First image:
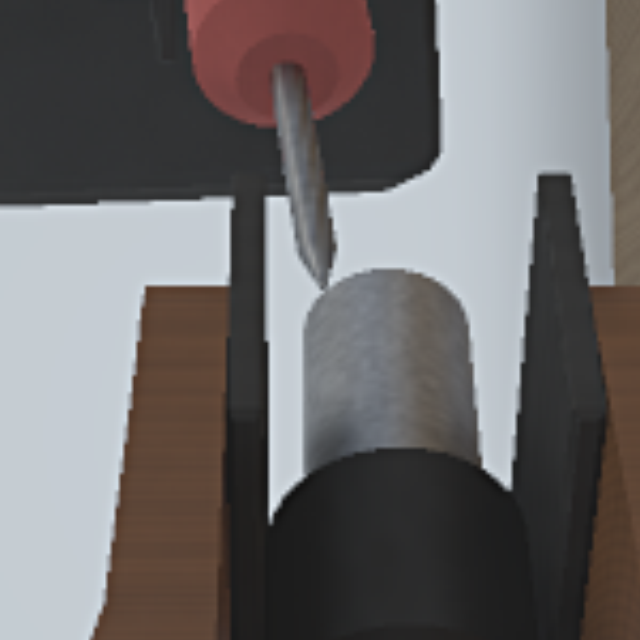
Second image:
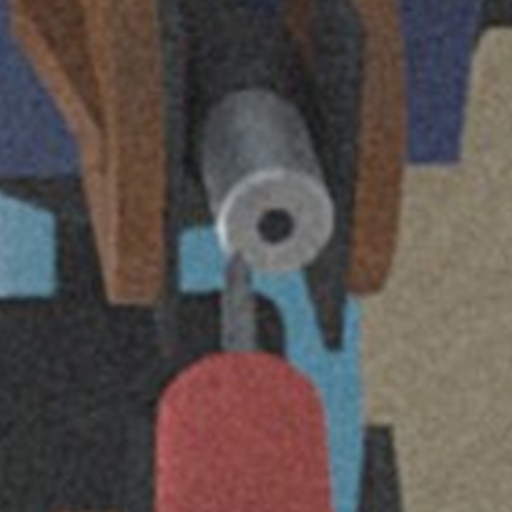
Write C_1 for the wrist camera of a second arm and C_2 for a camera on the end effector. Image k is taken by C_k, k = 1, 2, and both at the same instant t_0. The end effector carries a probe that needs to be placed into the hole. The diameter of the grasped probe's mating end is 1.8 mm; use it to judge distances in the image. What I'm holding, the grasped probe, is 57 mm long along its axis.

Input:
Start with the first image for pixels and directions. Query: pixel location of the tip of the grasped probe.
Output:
(323, 288)
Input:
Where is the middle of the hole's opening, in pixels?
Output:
(385, 328)
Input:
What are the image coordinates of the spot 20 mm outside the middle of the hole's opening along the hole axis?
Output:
(373, 79)
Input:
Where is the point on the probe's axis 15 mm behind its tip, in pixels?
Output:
(289, 89)
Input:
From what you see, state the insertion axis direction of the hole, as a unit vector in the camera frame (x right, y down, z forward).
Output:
[0.00, 0.67, -0.75]
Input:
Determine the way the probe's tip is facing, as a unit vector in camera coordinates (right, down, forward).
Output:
[0.10, 0.70, -0.71]
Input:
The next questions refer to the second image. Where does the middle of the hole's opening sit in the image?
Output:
(276, 226)
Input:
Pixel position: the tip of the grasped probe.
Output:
(236, 251)
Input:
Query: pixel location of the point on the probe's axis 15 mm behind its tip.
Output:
(241, 390)
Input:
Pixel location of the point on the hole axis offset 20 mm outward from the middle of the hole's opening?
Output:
(325, 395)
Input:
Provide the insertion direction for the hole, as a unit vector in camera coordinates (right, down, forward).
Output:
[-0.11, -0.63, 0.77]
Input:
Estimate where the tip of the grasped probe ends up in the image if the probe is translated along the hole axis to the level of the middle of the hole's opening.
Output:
(232, 235)
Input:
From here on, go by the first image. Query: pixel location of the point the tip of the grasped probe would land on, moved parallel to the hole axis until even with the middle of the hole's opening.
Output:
(324, 318)
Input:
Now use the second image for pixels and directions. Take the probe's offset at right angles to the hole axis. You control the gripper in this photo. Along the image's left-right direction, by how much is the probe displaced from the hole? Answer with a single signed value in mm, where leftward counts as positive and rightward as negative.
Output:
+2.8 mm
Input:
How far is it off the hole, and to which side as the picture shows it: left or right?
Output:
2.8 mm to the left
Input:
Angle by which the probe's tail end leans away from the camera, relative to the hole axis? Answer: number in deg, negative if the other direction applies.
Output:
1.1
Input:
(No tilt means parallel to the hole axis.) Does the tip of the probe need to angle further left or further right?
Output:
Further left
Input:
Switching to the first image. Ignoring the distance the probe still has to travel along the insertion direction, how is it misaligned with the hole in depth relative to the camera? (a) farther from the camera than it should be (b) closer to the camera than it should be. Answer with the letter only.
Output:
b
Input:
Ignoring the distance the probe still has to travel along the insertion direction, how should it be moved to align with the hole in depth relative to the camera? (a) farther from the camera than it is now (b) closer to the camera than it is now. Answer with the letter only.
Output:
a
